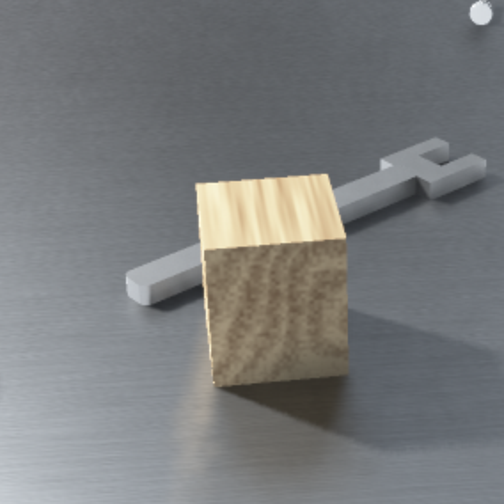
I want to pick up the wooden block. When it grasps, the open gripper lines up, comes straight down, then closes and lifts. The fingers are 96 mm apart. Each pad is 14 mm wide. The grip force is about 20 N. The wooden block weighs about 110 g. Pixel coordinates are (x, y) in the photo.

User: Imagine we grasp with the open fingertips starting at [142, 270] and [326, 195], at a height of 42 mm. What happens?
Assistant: It slips out as the fingers close.
